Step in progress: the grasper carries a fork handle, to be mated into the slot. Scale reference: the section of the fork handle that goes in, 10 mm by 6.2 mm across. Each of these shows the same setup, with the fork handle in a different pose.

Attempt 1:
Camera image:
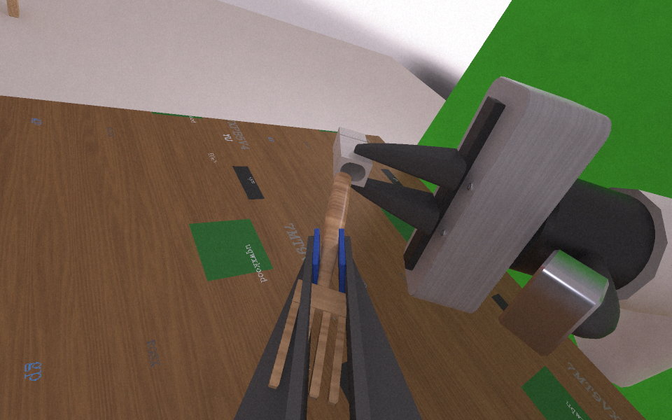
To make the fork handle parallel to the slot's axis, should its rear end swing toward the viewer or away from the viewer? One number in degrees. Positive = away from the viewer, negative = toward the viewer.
+1
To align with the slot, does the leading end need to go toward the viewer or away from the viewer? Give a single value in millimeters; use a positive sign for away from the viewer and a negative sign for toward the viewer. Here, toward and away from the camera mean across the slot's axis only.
+1
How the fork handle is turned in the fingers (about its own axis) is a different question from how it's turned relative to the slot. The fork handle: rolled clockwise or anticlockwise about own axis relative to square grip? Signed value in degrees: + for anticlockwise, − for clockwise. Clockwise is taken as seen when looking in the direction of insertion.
-17
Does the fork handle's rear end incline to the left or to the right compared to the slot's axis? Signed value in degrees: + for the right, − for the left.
-6
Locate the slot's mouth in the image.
(352, 172)
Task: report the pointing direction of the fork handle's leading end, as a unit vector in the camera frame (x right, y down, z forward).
[0.10, -0.52, 0.85]

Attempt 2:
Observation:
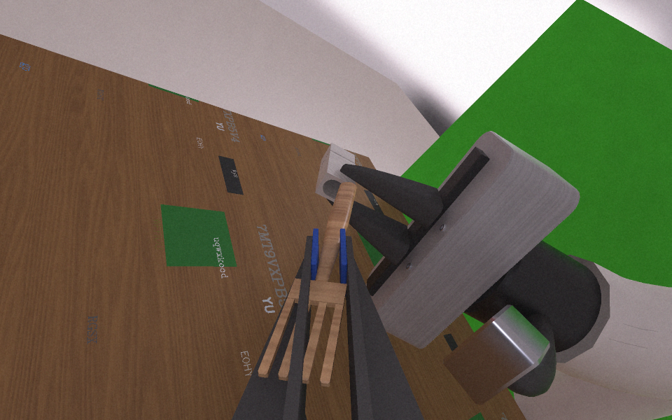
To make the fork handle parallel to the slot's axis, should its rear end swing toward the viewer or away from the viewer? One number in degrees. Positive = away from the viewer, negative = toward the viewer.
+4
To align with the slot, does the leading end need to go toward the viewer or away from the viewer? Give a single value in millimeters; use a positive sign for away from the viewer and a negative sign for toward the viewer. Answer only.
+5
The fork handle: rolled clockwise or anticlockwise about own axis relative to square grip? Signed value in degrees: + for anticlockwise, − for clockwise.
0
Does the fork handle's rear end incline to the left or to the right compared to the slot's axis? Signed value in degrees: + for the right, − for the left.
-6
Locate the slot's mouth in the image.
(335, 189)
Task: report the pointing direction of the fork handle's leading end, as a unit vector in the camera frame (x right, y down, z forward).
[0.14, -0.43, 0.89]

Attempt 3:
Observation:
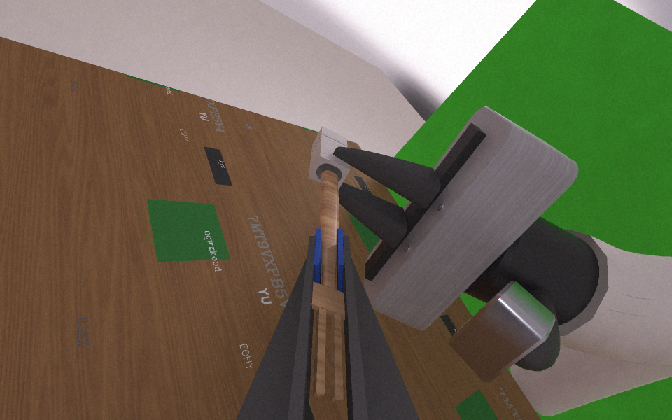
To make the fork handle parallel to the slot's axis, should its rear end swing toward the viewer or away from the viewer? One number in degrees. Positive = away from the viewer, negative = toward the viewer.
0
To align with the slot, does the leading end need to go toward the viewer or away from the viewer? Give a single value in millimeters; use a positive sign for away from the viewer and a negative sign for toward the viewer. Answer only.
0
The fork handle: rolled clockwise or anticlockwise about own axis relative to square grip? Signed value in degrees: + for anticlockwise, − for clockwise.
-27
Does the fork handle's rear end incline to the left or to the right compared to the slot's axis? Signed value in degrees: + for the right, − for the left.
0
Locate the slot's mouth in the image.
(329, 173)
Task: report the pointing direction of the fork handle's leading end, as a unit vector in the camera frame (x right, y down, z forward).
[-0.01, -0.53, 0.85]

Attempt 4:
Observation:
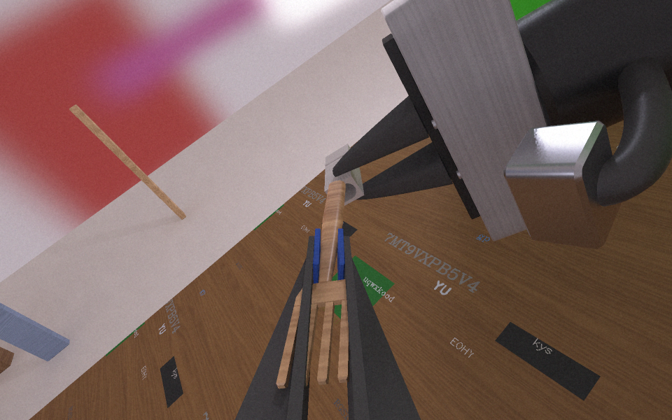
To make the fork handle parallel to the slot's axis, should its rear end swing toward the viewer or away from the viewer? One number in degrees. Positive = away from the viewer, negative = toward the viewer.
+6
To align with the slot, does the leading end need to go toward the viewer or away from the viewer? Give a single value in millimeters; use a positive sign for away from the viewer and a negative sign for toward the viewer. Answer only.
+10
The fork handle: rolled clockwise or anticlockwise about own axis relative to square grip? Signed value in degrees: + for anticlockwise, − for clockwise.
+13
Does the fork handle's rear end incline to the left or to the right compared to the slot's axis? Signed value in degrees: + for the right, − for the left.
-4
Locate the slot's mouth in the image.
(344, 193)
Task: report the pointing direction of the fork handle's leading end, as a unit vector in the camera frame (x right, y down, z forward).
[0.06, -0.45, 0.89]

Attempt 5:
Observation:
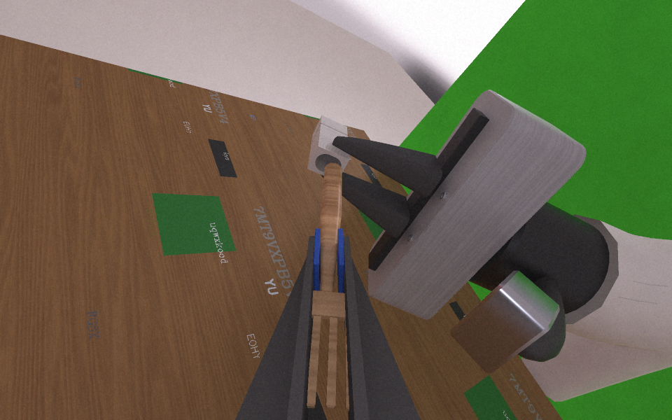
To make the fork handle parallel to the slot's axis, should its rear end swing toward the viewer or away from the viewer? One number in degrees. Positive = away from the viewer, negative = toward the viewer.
-3
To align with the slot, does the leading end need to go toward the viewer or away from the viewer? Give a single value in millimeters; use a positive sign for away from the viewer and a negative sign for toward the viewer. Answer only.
0
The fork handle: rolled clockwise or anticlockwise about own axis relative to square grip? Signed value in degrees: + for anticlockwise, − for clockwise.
-5
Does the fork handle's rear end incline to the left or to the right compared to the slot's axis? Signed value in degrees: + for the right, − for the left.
-1
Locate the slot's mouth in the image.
(328, 164)
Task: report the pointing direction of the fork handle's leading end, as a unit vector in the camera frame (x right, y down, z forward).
[0.02, -0.59, 0.80]

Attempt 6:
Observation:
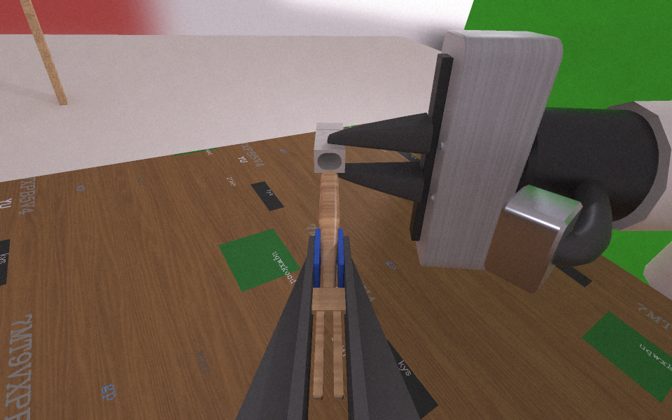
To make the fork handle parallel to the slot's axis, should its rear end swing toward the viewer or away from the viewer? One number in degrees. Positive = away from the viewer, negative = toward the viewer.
0
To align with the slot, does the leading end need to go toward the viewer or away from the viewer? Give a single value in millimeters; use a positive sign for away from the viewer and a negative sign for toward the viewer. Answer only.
0
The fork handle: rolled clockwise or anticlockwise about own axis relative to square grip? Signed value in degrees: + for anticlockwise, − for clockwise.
0
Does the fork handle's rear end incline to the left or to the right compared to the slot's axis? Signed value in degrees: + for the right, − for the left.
0
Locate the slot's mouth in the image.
(329, 161)
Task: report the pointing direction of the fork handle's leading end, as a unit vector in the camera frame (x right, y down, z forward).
[-0.01, -0.53, 0.85]

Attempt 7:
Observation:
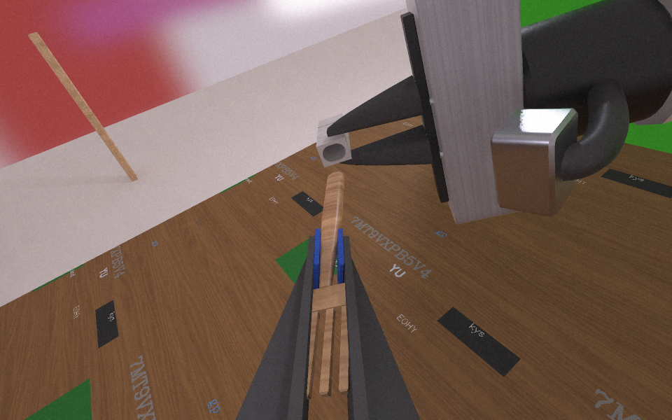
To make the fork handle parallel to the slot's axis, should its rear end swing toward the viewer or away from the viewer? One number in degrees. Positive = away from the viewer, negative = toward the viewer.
+1
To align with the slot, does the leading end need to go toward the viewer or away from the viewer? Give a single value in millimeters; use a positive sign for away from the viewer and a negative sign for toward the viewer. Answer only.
-2
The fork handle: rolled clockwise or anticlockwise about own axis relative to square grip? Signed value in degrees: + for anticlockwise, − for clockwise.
+20
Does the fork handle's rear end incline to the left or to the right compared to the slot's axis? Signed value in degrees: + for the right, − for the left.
-3
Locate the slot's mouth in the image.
(334, 152)
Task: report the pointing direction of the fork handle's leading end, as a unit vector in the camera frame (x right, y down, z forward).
[0.04, -0.52, 0.85]
